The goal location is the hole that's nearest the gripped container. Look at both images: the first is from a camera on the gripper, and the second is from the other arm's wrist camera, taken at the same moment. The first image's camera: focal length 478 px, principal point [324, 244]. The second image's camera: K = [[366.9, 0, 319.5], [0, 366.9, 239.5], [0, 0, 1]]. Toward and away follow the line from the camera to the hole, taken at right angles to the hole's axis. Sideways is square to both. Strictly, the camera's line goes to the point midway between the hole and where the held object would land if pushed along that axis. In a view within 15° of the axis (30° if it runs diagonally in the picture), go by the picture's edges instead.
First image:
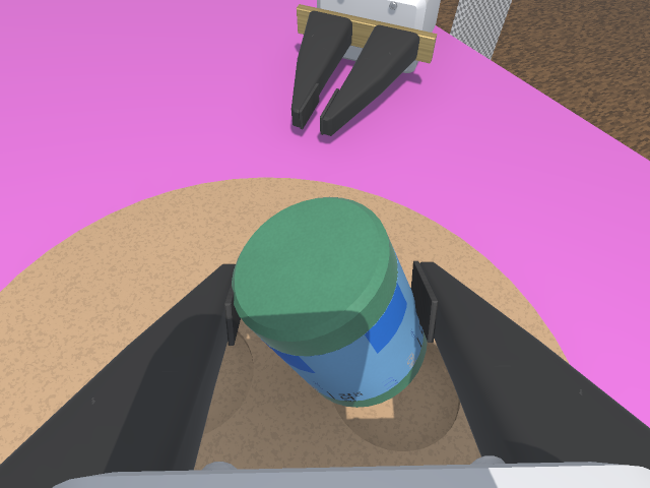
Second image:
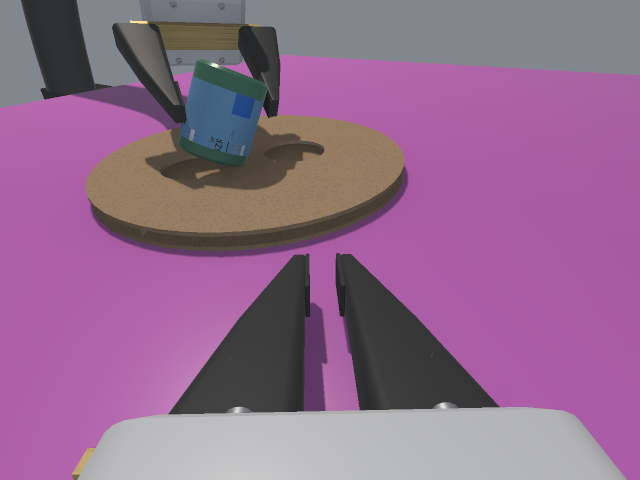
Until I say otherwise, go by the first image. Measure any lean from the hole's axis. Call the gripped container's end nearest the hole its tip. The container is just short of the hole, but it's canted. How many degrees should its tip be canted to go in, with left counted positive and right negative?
+21°
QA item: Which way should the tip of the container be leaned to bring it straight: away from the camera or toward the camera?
The tip should be leaned 14° toward the camera.
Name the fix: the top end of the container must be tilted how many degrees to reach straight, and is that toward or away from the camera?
14 degrees away from the camera
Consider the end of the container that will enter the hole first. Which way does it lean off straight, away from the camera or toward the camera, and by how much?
Away from the camera, 14°
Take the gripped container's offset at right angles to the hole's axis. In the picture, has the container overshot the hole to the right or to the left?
It has overshot to the left.
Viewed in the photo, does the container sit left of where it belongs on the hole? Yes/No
Yes
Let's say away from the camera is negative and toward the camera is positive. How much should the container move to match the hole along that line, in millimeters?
+5 mm
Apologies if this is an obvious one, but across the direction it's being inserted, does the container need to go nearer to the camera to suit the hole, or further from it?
nearer
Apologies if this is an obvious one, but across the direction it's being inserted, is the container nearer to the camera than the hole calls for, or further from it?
further
